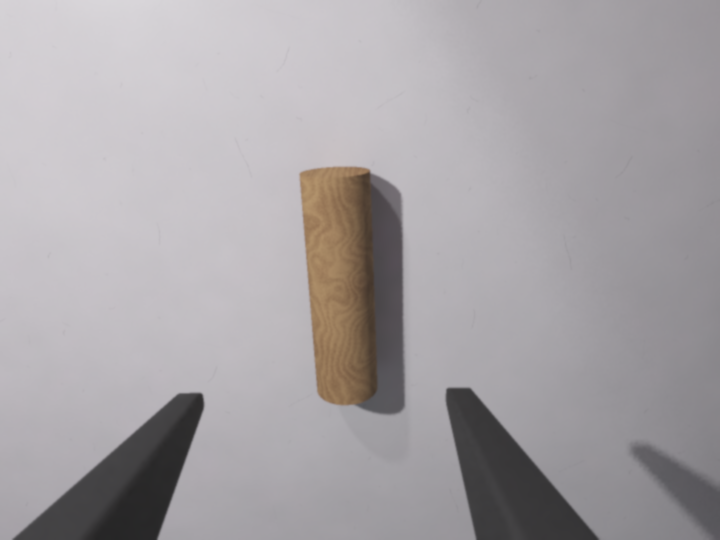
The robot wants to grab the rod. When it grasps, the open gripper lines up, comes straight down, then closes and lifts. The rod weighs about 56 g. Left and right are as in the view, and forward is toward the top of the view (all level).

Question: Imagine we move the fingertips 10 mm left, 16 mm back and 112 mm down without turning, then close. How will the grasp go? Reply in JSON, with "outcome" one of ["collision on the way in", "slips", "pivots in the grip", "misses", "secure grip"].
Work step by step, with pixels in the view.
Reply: Open fingertips: (253, 293) and (385, 291)
Their height above the table: 19 mm
Way in: clear.
The fingers overlap it by 13 mm from their tips.
Width at the pads: 31 mm
Once gripped, the pads press on it about 10° from head-on.
Weight: about 56 g
Center of mass: (341, 288), 2 mm horizontally from the middle of where it's gripped
The pads can hold that.
Answer: {"outcome": "secure grip"}
